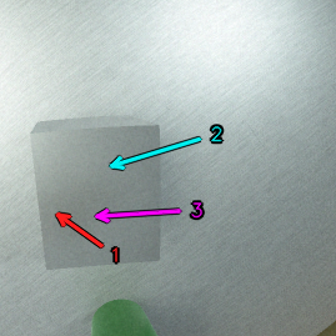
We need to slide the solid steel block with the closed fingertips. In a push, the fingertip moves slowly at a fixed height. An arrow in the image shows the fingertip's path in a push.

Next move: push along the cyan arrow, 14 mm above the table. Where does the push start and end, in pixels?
From (199, 139) to (112, 165)

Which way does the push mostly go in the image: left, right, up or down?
left

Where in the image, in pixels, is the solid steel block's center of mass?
(92, 181)

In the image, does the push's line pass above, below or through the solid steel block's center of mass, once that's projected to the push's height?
Through it

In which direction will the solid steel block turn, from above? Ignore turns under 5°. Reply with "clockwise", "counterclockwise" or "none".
none
